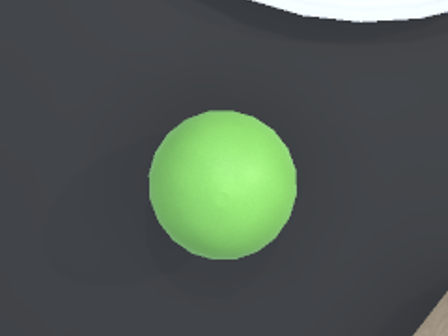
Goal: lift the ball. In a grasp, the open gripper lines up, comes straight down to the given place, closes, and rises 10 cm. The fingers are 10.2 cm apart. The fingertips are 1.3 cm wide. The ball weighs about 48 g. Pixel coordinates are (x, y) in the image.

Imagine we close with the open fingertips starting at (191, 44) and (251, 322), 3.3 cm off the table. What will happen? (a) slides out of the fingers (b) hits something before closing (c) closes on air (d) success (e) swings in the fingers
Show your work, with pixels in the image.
Way in: clear.
The fingers overlap it by 2.1 cm from their tips.
Width at the pads: 5.1 cm
Once gripped, the pads press on it about 10° from head-on.
Weight: about 48 g
Center of mass: (222, 183), 0.1 cm horizontally from the middle of where it's gripped
The pads can hold that.
Answer: d
